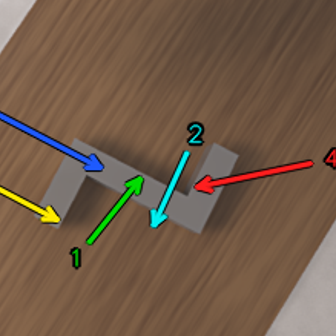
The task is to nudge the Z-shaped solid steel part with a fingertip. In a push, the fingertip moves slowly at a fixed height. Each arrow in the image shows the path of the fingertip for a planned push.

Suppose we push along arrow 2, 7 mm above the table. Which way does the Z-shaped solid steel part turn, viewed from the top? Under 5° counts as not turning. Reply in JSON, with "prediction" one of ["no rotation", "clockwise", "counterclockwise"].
{"prediction": "clockwise"}
